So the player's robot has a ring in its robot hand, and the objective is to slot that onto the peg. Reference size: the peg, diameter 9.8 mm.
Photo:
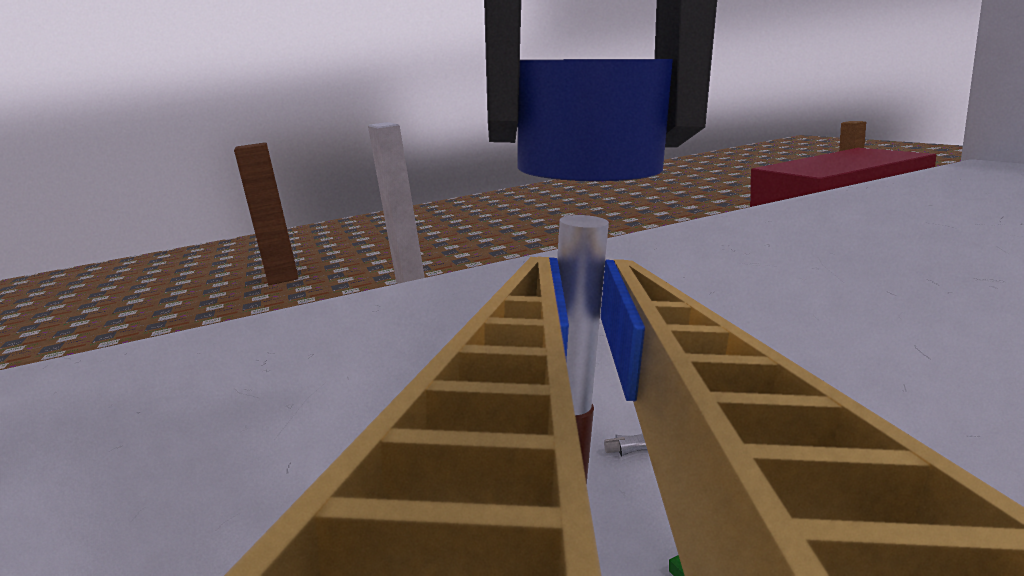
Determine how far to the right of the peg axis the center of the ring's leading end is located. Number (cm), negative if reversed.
0.01
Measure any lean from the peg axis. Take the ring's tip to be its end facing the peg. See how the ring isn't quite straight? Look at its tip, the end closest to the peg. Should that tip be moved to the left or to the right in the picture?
Left
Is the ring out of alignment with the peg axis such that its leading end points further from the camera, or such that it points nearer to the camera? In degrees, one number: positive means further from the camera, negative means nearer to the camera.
-1
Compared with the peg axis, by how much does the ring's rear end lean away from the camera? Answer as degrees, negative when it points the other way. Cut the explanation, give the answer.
1
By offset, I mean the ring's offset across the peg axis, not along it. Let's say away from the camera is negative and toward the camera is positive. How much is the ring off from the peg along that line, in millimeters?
+1.5 mm
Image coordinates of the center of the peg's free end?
[584, 221]
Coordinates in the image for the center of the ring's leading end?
[589, 168]
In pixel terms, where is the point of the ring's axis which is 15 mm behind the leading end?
[592, 86]
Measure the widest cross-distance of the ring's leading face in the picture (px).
145 px
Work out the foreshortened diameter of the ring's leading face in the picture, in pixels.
23 px
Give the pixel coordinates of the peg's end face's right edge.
[608, 222]
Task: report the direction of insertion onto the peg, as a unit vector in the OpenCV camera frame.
[-0.03, 0.93, 0.36]
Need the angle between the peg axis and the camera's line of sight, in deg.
76°
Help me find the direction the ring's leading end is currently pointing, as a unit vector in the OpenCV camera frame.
[0.00, 0.94, 0.35]
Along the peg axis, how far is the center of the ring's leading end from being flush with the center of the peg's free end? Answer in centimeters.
1.07 cm
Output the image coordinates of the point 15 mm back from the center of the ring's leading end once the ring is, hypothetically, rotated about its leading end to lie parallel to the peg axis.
[595, 86]
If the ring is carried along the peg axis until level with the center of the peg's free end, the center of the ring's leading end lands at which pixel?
[584, 222]
